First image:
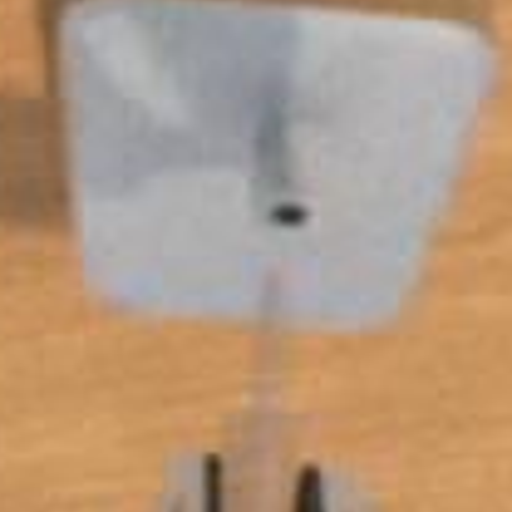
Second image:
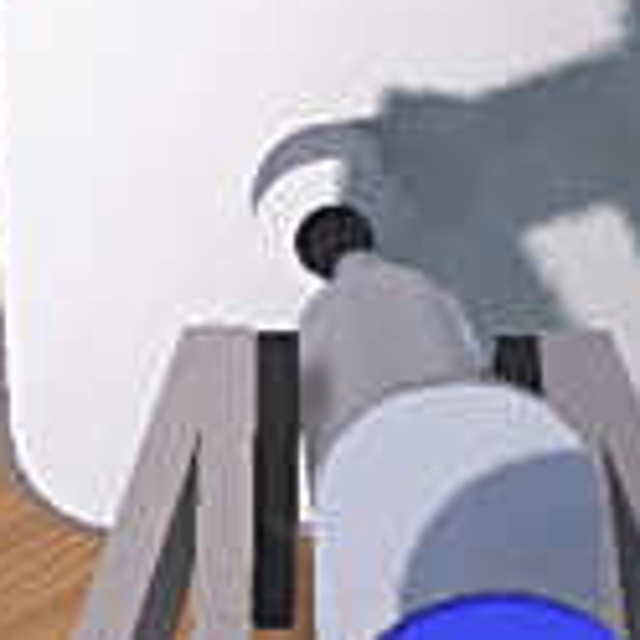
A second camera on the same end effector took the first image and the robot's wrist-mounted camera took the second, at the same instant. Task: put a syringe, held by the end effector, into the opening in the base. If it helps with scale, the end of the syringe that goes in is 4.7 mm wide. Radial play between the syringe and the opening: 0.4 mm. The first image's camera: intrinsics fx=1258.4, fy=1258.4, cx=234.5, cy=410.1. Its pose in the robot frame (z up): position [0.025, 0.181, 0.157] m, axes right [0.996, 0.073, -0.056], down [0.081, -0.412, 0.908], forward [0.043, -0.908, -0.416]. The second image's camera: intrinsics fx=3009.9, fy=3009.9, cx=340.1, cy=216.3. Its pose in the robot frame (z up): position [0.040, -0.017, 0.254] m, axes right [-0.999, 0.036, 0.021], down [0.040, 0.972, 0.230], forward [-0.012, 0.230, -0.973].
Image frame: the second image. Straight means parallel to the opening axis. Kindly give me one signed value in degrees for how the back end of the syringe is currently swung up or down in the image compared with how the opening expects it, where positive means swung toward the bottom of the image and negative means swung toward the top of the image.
-3°
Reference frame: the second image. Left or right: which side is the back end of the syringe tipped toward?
Right
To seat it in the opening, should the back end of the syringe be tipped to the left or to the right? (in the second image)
left
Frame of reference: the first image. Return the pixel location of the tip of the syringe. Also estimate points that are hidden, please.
(276, 277)
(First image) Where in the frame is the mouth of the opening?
(290, 215)
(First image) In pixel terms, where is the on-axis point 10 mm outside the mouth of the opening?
(287, 276)
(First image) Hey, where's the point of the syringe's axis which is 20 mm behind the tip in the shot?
(264, 411)
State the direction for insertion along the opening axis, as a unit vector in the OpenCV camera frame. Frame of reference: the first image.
[0.06, -0.91, 0.42]
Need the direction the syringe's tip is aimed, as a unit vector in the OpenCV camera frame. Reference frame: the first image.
[0.09, -0.92, 0.37]
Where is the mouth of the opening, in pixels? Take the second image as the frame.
(334, 242)
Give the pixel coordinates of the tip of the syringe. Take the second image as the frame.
(361, 280)
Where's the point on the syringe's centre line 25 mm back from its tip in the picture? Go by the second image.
(386, 370)
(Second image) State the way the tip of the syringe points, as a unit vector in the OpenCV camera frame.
[-0.05, -0.18, 0.98]
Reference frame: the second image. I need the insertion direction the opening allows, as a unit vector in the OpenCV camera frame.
[-0.02, -0.23, 0.97]
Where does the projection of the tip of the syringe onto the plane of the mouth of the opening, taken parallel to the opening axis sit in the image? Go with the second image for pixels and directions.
(357, 241)
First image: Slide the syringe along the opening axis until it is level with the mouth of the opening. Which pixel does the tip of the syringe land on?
(279, 214)
